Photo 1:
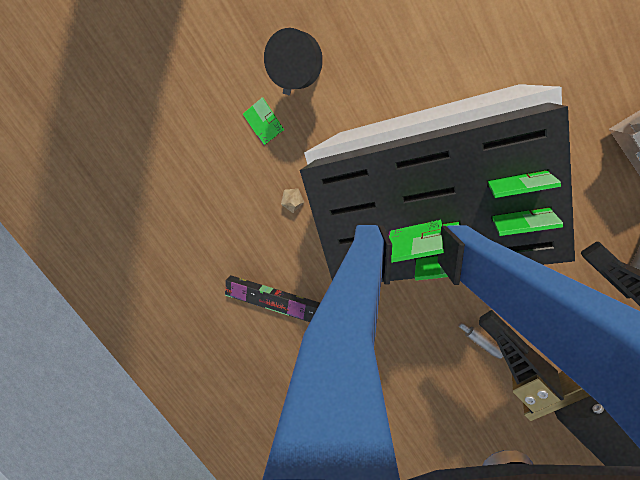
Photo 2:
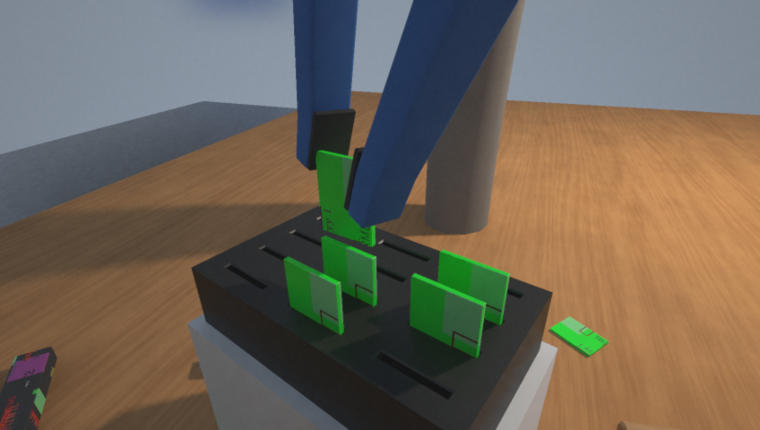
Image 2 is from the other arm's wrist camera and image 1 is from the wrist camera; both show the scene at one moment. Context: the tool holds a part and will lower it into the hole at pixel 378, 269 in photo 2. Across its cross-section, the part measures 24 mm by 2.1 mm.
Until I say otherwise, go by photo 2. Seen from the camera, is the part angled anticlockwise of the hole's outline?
Yes

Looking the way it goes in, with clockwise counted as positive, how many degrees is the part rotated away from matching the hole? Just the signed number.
-4

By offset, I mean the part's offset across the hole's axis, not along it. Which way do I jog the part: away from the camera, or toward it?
away

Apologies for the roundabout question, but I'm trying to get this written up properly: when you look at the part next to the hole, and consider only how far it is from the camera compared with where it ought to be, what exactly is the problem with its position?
It's too close to the camera

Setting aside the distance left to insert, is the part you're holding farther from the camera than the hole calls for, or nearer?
Nearer

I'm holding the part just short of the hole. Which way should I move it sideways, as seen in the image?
Right.

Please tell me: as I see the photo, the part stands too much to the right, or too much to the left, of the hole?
Too much to the left

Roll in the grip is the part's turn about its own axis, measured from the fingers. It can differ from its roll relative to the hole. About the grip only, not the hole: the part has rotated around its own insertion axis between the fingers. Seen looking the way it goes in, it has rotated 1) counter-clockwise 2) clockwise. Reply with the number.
1
